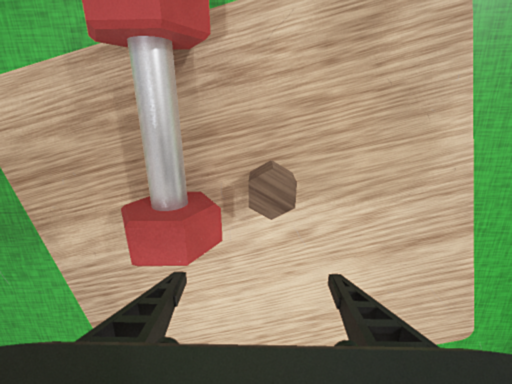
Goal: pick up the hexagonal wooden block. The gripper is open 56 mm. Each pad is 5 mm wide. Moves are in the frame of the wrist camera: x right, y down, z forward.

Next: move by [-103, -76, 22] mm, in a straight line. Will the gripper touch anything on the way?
No

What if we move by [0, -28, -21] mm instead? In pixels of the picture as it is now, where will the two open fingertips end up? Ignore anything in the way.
[170, 210] and [345, 213]

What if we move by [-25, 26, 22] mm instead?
[146, 316] and [263, 318]
